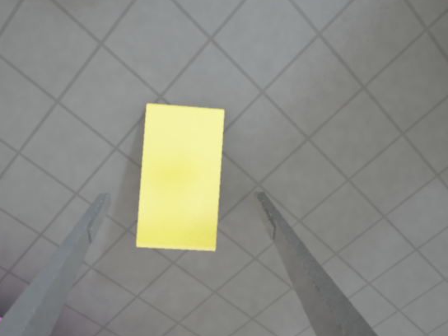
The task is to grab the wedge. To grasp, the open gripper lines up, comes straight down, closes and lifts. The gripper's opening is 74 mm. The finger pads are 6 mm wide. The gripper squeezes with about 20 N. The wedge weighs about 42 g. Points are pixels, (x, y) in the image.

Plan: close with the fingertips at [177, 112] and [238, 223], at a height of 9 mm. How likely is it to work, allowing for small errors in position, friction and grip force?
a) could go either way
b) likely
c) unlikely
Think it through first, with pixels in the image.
Way in: clear.
The fingers overlap it by 13 mm from their tips.
They meet a corner or a slope.
That's too steep for friction to hold.
Answer: c
